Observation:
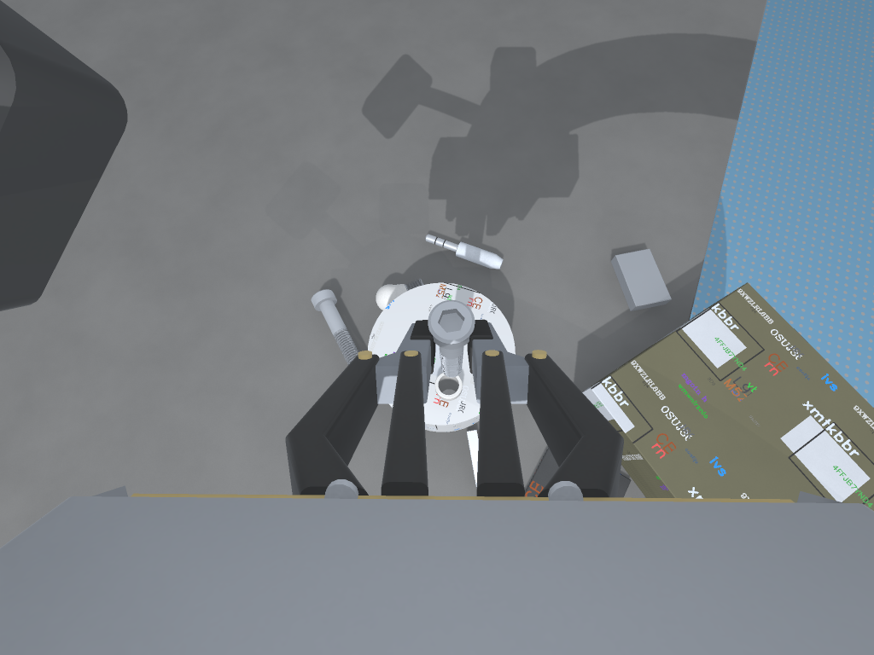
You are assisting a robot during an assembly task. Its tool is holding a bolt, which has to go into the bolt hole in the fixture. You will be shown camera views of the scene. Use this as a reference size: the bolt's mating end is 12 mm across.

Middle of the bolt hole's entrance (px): [448, 384]
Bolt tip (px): [451, 367]
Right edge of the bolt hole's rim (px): [459, 384]
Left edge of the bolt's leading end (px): [441, 367]
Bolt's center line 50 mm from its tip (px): [451, 341]
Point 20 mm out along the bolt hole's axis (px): [448, 377]
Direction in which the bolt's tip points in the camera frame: [0.04, 0.33, 0.94]
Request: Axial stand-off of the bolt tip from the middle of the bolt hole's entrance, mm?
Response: Hard to tell when looking along the axis: roughly 12 to 38 mm. A look from the side would help.
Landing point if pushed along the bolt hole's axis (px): [451, 375]
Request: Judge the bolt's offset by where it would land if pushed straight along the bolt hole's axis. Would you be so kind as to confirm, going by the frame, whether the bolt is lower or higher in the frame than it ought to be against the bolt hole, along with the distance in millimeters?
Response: Higher, 5.8 mm
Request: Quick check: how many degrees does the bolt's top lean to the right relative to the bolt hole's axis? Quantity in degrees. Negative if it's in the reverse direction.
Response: 0
